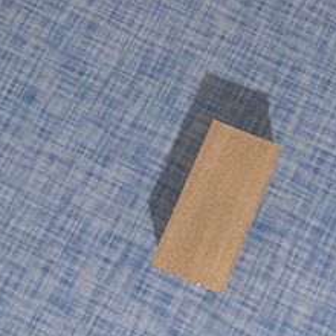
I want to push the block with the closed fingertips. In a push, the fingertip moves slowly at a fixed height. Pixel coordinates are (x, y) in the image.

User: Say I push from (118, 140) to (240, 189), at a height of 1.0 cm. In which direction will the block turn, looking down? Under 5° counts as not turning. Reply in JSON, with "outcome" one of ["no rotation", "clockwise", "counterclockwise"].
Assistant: {"outcome": "clockwise"}
